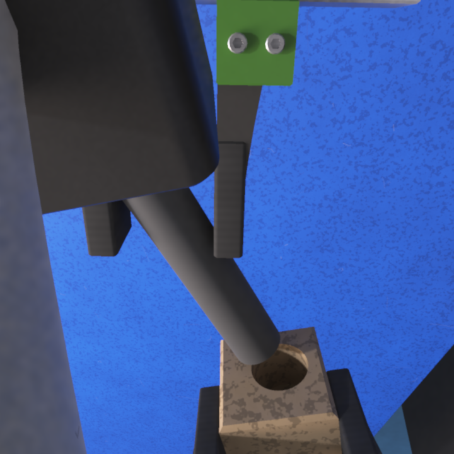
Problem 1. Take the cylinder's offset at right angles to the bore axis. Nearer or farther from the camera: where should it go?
nearer
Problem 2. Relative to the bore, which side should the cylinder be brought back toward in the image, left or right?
Right
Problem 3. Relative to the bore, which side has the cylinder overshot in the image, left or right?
Left
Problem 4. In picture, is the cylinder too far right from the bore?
No
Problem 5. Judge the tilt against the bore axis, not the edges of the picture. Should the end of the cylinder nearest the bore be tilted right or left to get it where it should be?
left
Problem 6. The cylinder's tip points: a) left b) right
b
